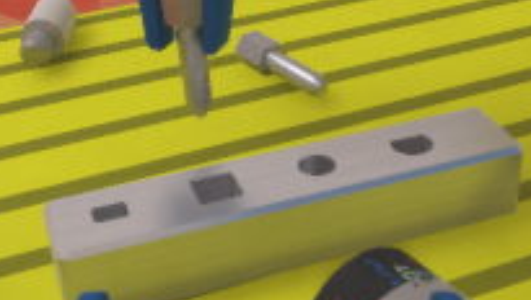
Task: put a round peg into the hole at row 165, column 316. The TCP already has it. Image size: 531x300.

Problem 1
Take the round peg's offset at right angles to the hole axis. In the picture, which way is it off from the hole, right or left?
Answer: left

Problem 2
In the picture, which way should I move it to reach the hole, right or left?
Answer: right

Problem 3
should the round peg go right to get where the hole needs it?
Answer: yes

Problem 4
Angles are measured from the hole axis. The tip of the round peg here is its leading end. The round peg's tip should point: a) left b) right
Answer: a

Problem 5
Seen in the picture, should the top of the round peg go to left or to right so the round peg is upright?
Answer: right

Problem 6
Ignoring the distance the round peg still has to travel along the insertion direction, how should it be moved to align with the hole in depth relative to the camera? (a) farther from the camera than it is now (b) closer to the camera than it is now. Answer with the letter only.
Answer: b

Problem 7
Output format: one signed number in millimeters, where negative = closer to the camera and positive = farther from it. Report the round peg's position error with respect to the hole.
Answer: 25
